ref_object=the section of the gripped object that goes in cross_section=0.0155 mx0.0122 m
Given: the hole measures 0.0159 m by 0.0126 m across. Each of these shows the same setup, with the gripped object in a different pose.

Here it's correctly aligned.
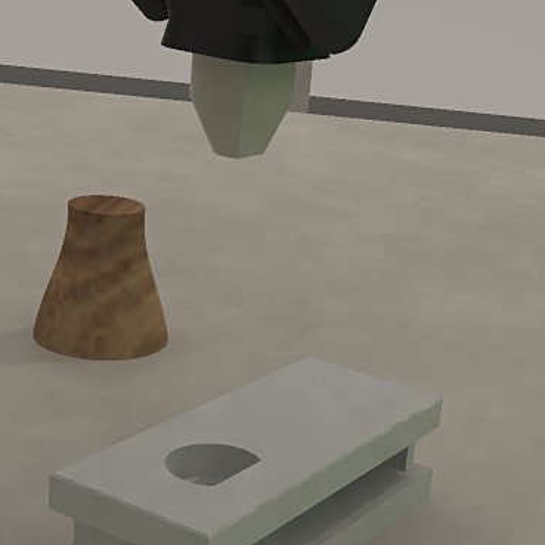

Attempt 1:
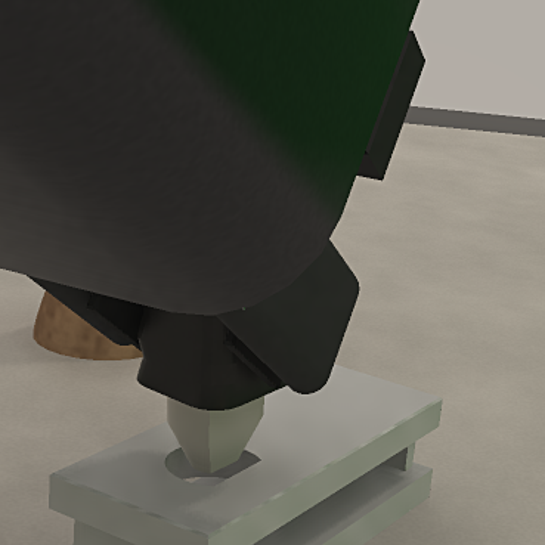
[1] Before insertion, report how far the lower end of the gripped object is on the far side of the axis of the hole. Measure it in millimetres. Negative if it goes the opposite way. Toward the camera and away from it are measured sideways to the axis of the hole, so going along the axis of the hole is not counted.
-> -0.1
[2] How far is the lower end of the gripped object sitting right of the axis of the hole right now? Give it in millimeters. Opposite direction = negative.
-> -0.1
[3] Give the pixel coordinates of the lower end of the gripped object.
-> (214, 462)
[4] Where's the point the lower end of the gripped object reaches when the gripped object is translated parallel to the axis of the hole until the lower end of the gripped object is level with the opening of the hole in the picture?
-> (214, 464)
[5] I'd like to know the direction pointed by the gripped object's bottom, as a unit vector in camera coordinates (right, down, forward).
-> [-0.08, 0.92, 0.38]

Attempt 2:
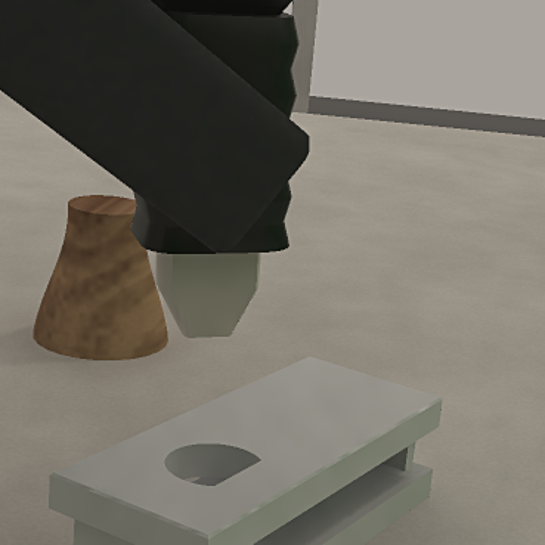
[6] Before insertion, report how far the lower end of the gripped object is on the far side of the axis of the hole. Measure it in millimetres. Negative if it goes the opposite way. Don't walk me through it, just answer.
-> -2.8
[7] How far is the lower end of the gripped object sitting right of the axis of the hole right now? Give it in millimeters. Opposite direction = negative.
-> -2.8
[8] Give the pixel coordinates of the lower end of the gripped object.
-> (206, 332)
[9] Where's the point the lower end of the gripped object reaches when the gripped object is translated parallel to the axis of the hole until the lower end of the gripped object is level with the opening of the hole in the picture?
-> (196, 470)
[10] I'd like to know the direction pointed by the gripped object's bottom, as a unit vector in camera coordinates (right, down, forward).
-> [-0.06, 0.95, 0.32]

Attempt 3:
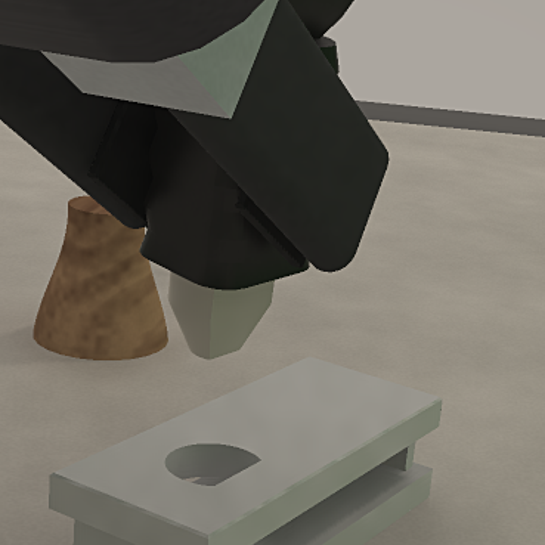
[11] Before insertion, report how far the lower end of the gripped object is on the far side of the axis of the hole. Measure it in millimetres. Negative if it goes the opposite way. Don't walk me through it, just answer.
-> -6.0
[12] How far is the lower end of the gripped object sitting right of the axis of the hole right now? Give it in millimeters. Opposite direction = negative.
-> -1.4
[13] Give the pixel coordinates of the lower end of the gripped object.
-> (214, 349)
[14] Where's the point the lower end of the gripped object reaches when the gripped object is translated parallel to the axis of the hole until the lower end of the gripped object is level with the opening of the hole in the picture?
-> (204, 480)
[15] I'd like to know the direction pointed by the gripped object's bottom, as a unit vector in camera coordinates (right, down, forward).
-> [-0.16, 0.90, 0.42]

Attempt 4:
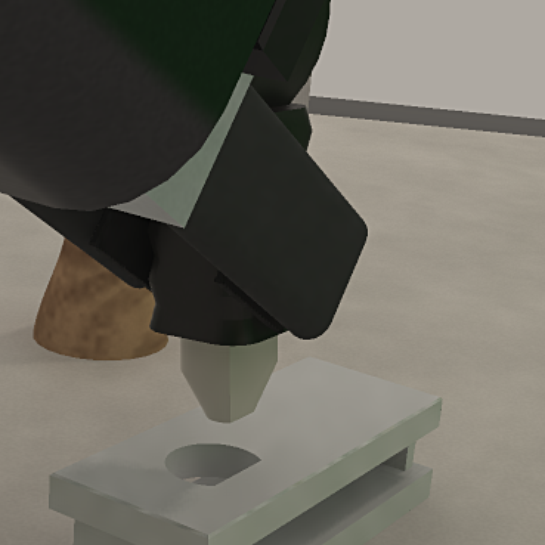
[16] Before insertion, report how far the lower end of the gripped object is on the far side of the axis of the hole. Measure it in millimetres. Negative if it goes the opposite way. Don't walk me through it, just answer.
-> -2.0
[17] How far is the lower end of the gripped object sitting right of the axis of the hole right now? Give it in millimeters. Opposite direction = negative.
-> 1.9
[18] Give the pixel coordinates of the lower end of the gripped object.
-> (230, 414)
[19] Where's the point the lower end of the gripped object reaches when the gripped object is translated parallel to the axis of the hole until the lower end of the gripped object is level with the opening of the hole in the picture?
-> (226, 470)
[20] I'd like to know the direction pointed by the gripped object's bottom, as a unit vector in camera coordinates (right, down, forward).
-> [-0.03, 0.96, 0.29]

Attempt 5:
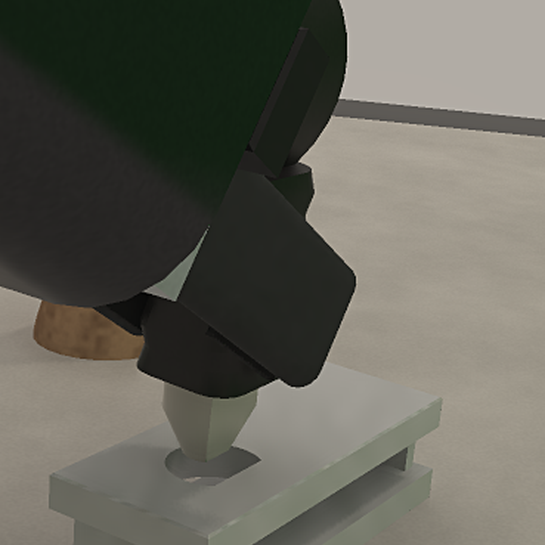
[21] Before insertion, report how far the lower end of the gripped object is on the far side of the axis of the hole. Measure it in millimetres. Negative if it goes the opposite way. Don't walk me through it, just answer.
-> 2.3
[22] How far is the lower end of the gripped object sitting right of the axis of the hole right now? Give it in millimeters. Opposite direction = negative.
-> -1.5
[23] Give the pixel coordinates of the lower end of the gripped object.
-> (206, 451)
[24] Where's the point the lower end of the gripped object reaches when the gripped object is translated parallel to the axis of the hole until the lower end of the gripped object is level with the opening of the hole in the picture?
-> (205, 457)
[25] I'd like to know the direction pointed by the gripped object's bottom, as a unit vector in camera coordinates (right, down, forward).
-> [-0.14, 0.92, 0.35]

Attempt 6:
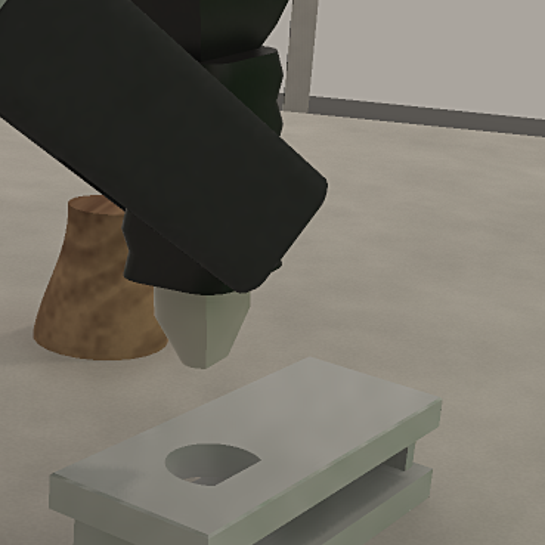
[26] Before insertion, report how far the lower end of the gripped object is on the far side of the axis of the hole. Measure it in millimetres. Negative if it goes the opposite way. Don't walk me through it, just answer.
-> 1.9
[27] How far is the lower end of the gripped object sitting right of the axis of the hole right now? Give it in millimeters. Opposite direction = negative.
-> -2.7
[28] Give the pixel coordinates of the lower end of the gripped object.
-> (205, 359)
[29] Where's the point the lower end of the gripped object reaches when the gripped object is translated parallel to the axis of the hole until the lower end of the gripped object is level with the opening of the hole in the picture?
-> (198, 458)
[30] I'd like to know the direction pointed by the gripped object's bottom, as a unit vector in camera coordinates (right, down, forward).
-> [-0.03, 0.93, 0.37]
